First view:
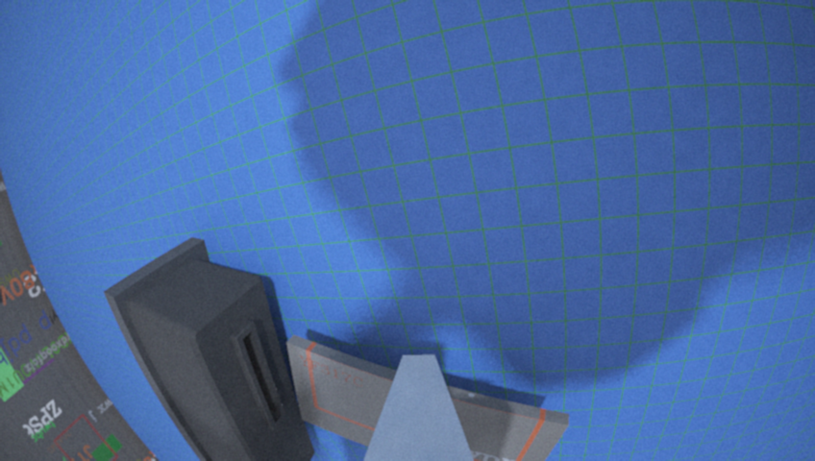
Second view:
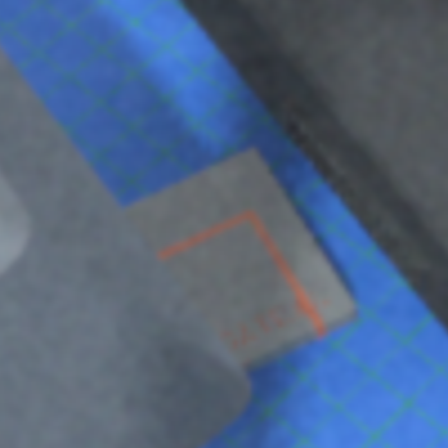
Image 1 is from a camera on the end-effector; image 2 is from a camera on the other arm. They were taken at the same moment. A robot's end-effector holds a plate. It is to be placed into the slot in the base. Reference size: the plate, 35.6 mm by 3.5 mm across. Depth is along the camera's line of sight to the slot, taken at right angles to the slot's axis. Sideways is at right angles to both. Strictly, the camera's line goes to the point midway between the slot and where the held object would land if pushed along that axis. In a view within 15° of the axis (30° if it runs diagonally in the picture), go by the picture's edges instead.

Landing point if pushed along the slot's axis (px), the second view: [345, 207]
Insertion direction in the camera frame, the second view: [0.81, -0.53, 0.26]
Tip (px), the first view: [297, 381]
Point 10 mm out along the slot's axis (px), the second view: [298, 227]
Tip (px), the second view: [306, 231]
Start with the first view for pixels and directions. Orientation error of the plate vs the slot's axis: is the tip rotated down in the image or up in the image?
Up
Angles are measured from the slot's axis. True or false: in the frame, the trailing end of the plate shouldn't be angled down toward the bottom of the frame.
True
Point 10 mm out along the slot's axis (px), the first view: [291, 392]
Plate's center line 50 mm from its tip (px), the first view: [464, 439]
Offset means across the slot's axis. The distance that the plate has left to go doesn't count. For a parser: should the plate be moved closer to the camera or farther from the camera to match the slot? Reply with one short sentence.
It should be moved closer to the camera.
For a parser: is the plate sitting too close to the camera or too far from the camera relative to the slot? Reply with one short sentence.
It is too far from the camera.
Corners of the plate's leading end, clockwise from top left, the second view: [255, 146], [357, 307], [358, 318], [257, 158]
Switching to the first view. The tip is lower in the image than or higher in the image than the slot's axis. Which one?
Higher
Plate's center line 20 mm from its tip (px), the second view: [197, 283]
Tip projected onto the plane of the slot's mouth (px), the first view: [276, 373]
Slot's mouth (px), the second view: [350, 196]
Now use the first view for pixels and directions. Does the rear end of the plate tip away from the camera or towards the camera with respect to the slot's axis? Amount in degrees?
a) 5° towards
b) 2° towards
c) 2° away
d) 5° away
d
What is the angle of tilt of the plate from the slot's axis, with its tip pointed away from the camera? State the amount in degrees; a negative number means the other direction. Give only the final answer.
-5
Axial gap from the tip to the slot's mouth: 7.7 mm
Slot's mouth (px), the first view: [263, 381]
